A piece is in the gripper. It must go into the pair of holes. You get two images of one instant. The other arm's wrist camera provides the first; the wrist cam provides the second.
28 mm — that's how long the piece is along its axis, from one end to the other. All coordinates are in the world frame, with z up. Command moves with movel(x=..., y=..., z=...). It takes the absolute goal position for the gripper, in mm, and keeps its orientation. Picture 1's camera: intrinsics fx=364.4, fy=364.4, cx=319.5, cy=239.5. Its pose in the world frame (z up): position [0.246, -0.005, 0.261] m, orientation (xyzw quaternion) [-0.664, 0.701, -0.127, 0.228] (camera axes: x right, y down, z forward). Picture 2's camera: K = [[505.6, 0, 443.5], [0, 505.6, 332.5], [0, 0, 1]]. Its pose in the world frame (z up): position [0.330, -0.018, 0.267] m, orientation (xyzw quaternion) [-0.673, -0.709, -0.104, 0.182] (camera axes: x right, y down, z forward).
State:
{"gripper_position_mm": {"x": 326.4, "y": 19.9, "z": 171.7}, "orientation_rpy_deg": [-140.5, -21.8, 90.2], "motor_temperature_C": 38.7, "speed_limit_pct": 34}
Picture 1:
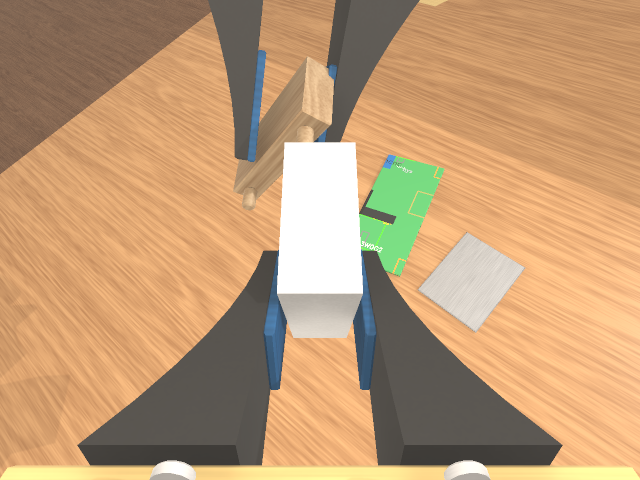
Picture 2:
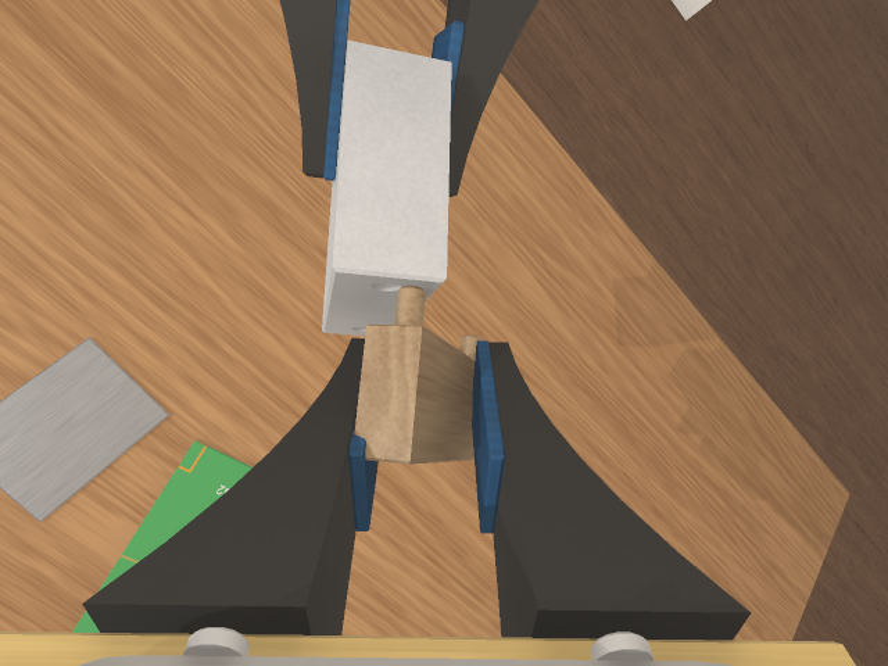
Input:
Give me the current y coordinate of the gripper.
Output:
19.9 mm
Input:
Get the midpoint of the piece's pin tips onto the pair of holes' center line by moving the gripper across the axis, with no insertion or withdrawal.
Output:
movel(x=326.5, y=6.4, z=165.1)
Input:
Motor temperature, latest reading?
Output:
38.7 C
